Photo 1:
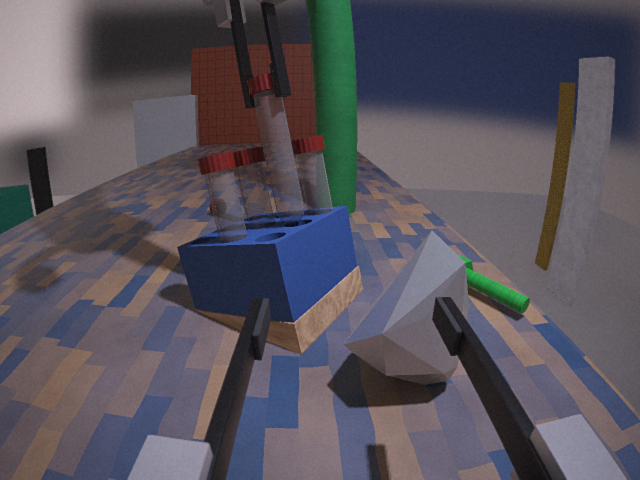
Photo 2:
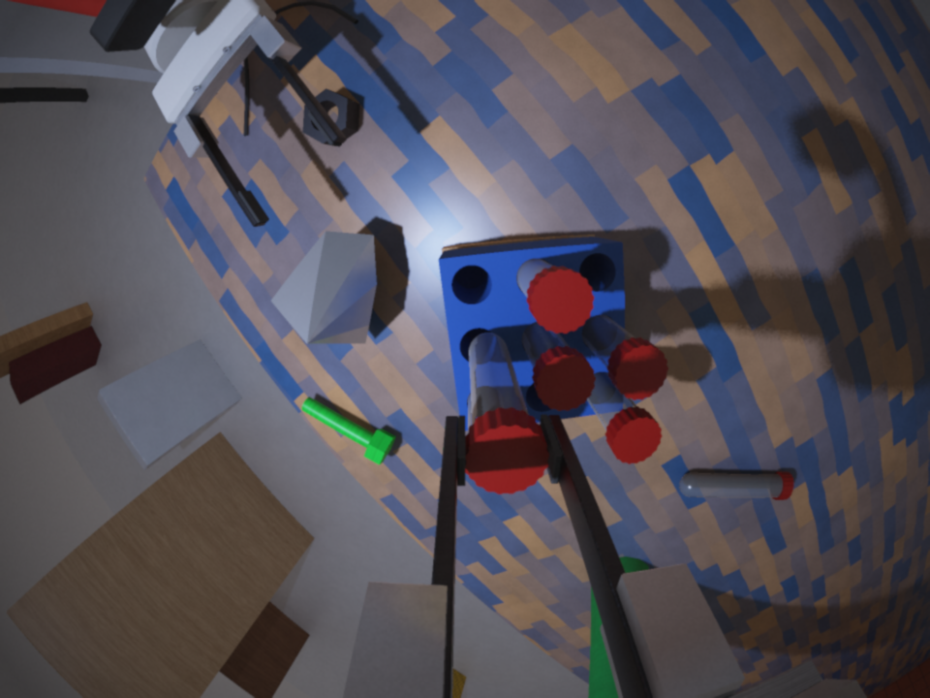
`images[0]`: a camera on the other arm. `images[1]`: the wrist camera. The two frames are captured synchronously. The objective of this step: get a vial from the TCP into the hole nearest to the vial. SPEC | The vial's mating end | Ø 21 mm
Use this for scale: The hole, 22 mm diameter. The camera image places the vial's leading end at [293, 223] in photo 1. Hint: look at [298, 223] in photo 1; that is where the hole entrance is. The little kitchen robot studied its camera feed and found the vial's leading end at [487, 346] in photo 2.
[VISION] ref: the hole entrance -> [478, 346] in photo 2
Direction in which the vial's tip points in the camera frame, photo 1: [0.19, 0.95, 0.24]
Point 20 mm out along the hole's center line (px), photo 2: [480, 358]
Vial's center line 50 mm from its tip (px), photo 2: [493, 380]
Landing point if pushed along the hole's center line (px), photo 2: [487, 346]
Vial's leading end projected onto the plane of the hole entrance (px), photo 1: [293, 223]
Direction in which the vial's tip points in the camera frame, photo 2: [0.00, -0.32, 0.95]
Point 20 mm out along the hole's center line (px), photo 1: [292, 197]
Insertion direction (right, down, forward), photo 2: [0.00, -0.32, 0.95]
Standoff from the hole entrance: 0 mm
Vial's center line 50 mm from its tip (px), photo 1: [280, 159]
